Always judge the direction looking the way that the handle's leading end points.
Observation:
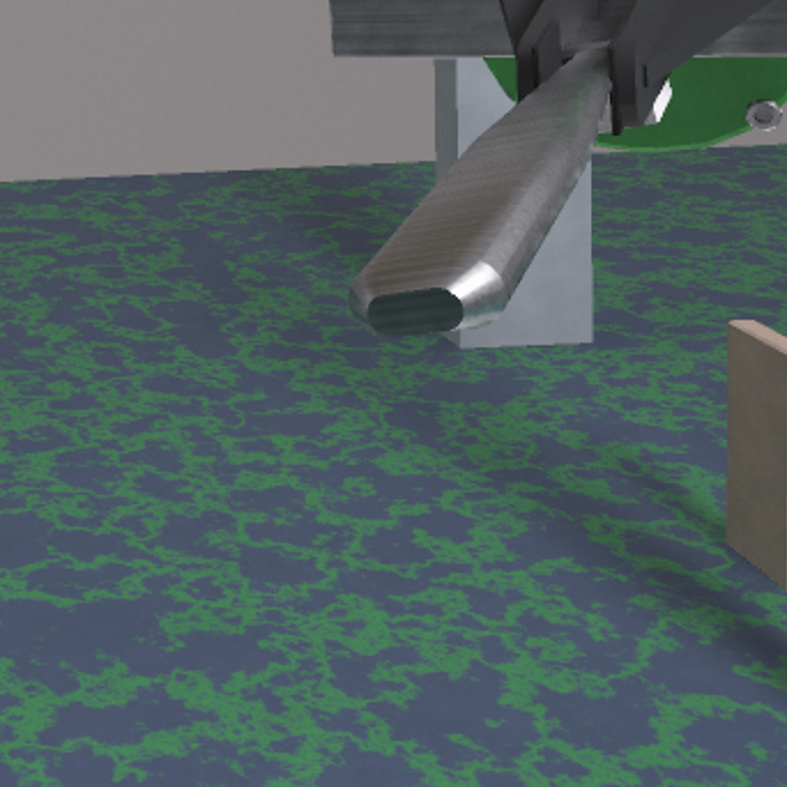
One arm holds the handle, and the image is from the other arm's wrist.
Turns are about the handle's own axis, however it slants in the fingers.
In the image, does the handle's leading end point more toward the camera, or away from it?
Toward
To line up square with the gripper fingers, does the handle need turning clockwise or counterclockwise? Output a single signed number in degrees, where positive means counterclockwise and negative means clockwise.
13
